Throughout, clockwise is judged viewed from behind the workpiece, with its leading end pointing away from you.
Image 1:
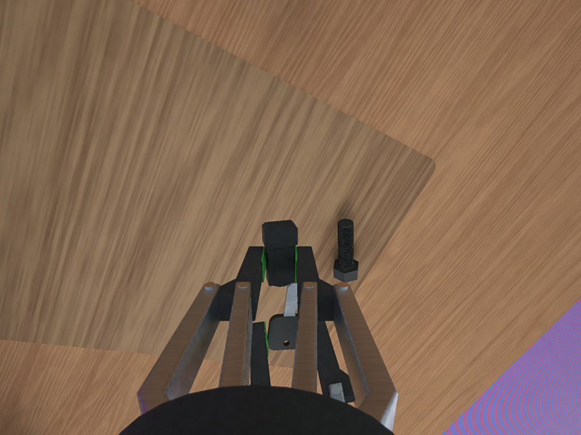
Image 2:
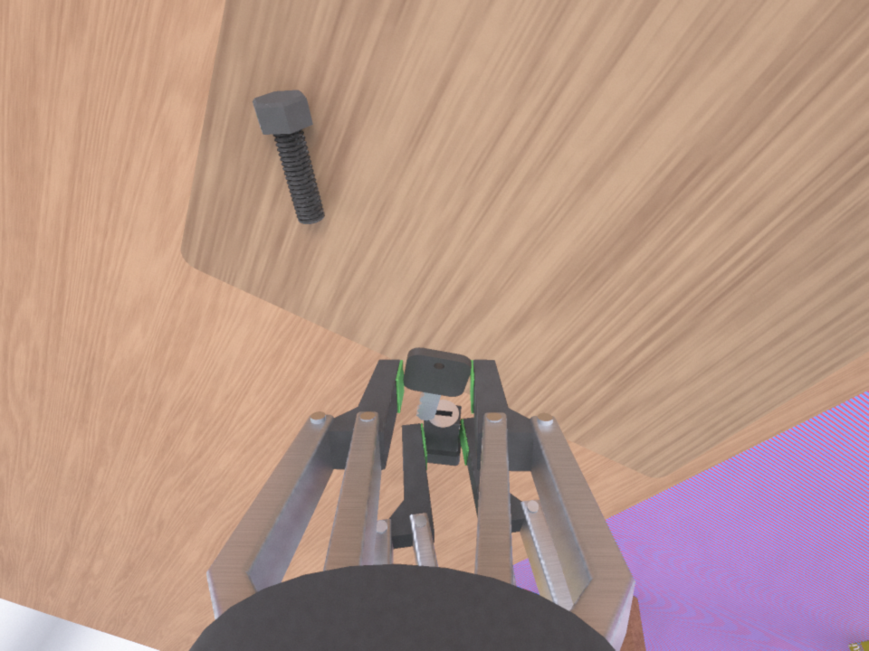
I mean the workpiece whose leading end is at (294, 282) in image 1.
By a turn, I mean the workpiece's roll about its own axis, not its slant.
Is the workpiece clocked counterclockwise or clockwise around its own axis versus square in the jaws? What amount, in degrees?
4.5 degrees clockwise
